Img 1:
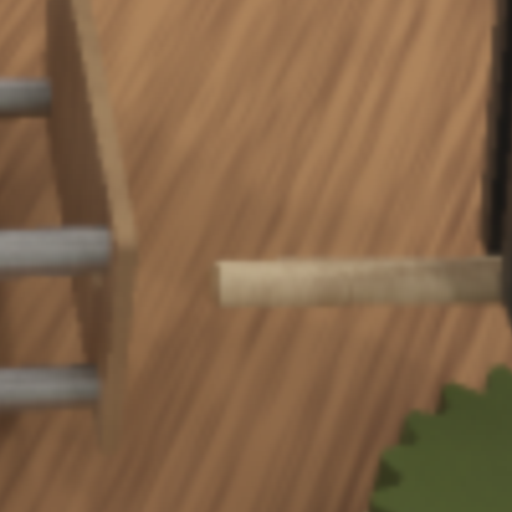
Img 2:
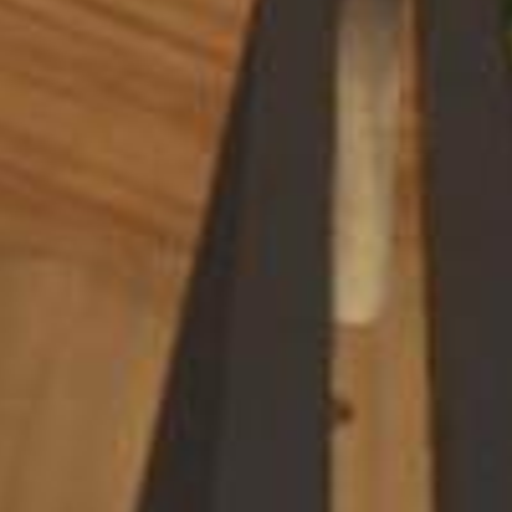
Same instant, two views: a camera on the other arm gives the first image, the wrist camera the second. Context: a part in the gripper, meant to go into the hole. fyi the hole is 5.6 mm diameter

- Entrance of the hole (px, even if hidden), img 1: x=114, y=265
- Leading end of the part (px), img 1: x=210, y=284
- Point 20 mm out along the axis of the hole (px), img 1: x=294, y=257
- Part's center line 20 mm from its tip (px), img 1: x=389, y=281
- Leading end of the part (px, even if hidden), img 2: x=354, y=306
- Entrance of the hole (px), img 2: x=327, y=403
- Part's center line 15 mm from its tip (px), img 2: x=361, y=168
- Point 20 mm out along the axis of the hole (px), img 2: x=325, y=229
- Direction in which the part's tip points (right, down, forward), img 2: [-0.04, 0.87, 0.48]
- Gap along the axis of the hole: 10.3 mm
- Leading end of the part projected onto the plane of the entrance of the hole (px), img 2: x=354, y=393
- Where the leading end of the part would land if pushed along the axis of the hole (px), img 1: x=117, y=288
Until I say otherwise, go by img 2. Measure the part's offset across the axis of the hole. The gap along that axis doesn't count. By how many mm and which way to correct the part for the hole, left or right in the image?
2.4 mm left
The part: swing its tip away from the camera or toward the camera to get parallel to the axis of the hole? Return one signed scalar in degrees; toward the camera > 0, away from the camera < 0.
0
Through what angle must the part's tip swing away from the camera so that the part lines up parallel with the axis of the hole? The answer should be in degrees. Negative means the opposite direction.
0
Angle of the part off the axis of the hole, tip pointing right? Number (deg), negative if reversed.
-2
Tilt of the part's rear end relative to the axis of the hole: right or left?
Right
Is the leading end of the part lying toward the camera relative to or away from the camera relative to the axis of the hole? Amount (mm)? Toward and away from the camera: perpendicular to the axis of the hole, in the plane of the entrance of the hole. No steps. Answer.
Away, 1.2 mm
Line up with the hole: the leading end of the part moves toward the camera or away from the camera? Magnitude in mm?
Toward, 1.2 mm
